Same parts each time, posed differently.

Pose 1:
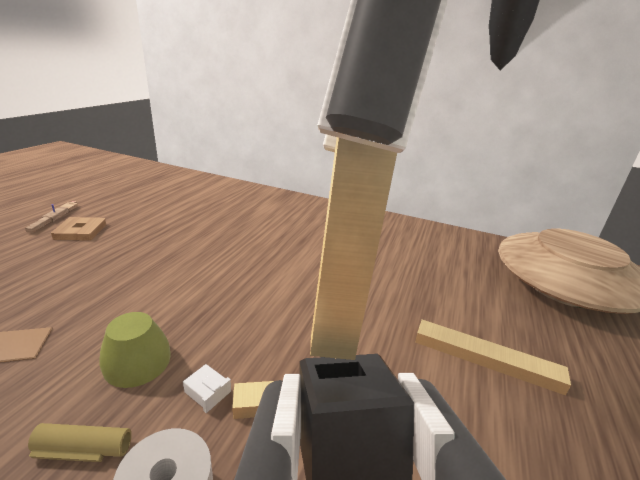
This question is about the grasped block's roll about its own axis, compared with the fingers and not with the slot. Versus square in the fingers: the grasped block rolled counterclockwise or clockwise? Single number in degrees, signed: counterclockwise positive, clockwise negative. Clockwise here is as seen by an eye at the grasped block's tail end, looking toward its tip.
6

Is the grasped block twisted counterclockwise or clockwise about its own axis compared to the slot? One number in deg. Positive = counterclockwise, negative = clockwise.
-9

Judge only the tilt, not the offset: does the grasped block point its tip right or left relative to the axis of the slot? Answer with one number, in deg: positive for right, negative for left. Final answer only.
-7

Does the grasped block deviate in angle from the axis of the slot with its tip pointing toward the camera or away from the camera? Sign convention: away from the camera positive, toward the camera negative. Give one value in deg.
18
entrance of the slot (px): (339, 369)
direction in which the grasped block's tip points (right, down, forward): [-0.10, 0.89, 0.44]

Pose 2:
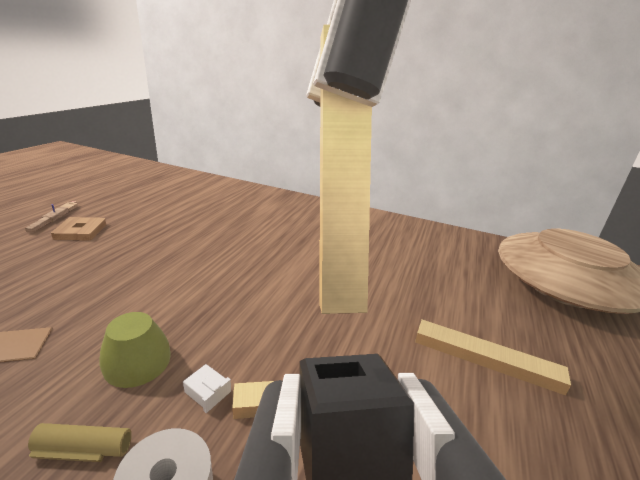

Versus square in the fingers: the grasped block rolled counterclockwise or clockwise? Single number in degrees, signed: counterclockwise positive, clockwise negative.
-4

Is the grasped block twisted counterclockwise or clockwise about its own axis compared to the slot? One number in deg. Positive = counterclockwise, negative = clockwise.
-4

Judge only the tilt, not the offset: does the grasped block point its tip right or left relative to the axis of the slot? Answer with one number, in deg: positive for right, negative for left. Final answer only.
0

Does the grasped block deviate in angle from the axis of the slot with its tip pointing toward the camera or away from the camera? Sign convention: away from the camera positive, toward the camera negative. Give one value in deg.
0
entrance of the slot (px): (339, 369)
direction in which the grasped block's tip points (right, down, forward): [0.00, 0.99, 0.13]

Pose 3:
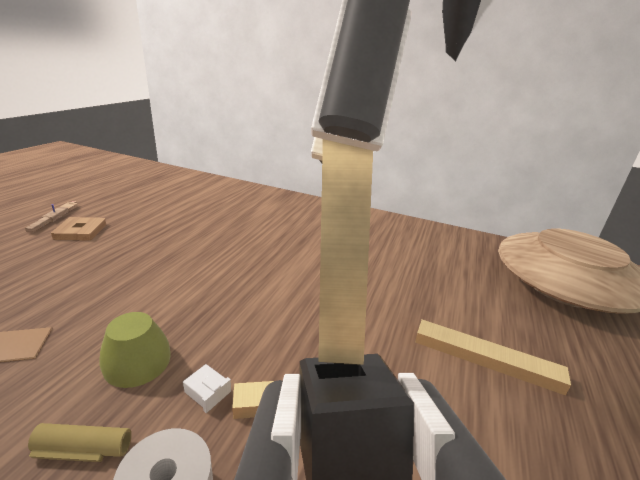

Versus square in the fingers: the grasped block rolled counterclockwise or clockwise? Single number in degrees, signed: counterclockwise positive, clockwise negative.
-5

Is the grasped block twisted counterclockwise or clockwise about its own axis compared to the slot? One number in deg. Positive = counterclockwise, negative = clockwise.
-14

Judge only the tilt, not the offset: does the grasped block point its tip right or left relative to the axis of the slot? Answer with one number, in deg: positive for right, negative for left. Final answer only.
-1

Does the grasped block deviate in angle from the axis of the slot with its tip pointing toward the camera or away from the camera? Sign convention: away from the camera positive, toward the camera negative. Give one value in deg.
3
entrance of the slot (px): (339, 369)
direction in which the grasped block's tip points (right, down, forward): [-0.01, 0.98, 0.19]

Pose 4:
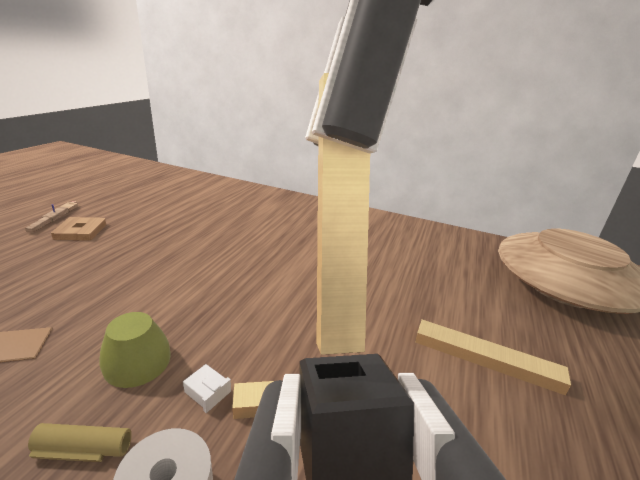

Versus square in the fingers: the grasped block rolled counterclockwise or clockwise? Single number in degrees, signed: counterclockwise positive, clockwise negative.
0

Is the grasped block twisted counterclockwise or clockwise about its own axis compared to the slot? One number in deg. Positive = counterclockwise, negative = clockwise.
0

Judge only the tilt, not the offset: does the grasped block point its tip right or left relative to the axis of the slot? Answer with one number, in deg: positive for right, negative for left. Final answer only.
0

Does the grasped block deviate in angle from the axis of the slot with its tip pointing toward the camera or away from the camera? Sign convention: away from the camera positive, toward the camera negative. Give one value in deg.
0
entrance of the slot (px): (339, 369)
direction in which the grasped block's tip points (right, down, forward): [-0.01, 0.99, 0.13]

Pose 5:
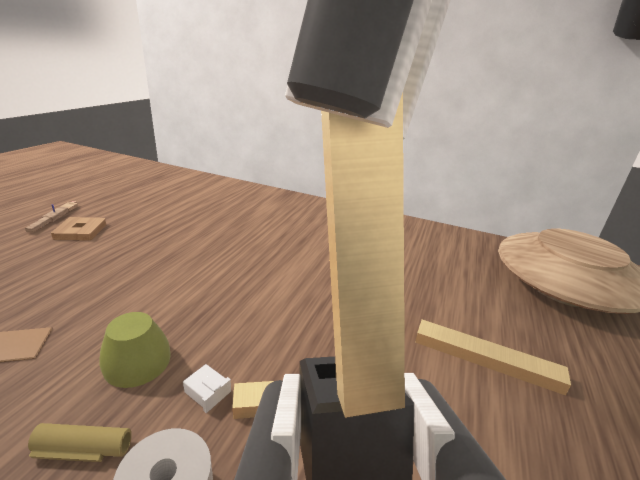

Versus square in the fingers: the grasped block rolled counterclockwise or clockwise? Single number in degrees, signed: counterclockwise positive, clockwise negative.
28

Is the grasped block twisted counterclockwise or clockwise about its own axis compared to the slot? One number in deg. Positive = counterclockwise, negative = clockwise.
-1

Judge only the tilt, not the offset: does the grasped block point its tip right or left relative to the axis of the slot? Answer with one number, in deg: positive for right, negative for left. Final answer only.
3

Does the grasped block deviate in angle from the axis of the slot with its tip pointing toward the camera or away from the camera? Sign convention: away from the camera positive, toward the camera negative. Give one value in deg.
7
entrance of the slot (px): (339, 369)
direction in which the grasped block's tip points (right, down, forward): [0.07, 0.97, 0.24]

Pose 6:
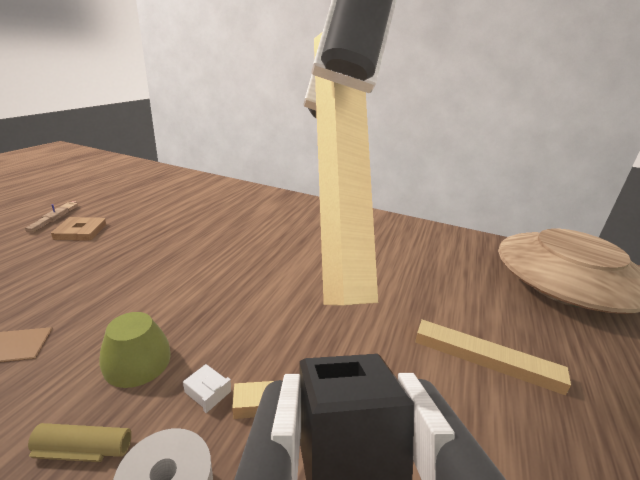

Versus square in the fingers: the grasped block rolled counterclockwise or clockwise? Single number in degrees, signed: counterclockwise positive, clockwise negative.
32

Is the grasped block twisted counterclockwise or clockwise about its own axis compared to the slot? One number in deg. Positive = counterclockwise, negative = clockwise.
32

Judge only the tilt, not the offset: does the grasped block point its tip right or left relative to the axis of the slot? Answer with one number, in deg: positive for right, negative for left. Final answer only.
4

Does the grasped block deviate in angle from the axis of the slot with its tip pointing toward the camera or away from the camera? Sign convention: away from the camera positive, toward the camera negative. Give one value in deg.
-16
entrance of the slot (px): (339, 369)
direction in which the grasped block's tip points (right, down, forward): [0.03, 0.99, -0.15]
